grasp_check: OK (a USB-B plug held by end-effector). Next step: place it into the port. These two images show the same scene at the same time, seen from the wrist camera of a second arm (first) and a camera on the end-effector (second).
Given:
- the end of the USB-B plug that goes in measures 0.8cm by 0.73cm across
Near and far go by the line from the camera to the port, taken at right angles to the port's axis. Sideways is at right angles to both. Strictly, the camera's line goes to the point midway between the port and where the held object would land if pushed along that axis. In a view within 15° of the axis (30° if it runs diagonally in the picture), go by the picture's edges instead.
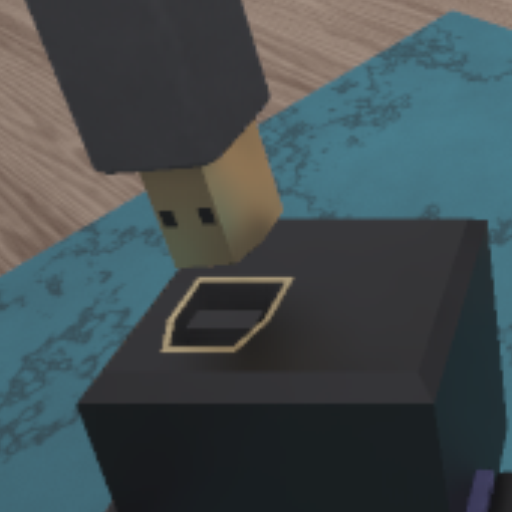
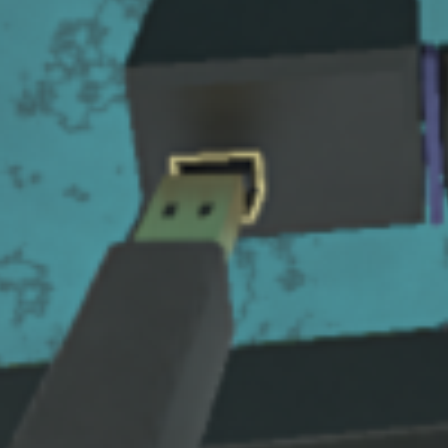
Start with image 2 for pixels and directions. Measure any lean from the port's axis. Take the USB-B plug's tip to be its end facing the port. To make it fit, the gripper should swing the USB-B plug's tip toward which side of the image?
Left
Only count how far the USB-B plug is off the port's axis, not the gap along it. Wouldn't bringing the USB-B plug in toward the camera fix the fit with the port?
No
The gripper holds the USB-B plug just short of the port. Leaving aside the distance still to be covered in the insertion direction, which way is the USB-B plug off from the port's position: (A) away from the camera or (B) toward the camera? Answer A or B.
B
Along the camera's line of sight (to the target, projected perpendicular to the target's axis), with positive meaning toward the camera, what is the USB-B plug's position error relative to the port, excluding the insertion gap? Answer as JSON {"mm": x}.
{"mm": 2.8}
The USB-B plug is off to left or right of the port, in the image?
Left
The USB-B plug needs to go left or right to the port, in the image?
Right
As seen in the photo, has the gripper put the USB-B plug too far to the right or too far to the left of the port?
It has put it too far to the left.
